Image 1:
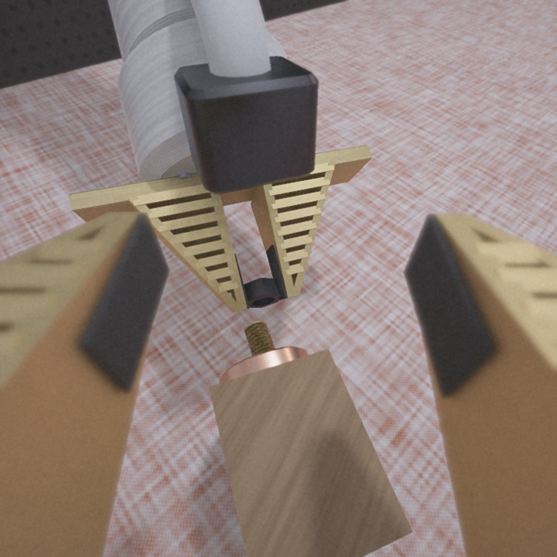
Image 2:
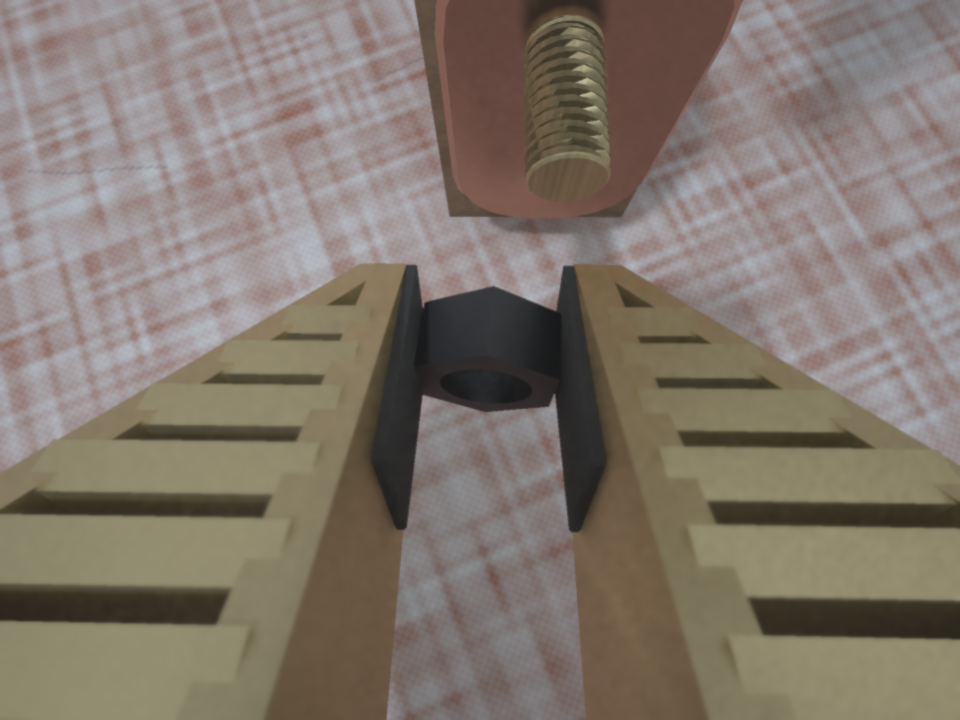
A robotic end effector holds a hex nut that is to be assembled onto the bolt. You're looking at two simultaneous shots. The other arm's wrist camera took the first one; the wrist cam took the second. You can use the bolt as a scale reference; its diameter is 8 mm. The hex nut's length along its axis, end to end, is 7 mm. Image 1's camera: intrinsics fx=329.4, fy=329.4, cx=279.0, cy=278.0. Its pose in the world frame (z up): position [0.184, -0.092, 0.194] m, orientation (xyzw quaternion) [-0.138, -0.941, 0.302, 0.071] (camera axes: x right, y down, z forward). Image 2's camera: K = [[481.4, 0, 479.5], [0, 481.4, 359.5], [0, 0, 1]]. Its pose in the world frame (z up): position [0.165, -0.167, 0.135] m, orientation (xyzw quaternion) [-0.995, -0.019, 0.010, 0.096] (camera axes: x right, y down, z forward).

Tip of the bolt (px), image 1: (255, 326)
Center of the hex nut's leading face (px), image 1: (263, 301)
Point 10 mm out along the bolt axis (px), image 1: (246, 302)
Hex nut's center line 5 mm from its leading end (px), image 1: (260, 289)
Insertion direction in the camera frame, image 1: [0.33, 0.77, -0.54]
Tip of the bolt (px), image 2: (567, 181)
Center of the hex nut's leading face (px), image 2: (492, 324)
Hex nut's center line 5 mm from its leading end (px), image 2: (487, 370)
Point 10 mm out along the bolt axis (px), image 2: (570, 284)
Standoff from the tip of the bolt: 12 mm
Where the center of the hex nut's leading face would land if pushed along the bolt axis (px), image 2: (493, 213)
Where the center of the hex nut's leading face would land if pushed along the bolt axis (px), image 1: (273, 329)
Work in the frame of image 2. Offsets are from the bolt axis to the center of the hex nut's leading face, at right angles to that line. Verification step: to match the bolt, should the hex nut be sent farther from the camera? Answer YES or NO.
NO
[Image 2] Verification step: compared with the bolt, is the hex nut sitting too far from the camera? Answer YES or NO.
YES
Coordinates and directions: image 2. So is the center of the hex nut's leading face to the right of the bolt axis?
No
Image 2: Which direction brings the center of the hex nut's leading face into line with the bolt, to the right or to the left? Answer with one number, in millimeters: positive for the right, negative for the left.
7
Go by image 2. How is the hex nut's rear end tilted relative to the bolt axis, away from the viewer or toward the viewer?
Toward
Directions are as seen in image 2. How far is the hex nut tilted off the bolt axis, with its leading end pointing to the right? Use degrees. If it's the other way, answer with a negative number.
4
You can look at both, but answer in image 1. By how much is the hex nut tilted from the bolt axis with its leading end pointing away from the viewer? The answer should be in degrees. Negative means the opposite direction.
12
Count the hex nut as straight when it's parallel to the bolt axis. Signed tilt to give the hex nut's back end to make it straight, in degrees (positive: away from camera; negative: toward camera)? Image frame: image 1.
+12°
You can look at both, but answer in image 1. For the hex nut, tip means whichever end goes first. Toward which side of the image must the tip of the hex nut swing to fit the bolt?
Right
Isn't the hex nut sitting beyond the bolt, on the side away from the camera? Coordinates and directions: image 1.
Yes
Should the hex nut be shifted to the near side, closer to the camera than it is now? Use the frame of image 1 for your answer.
Yes
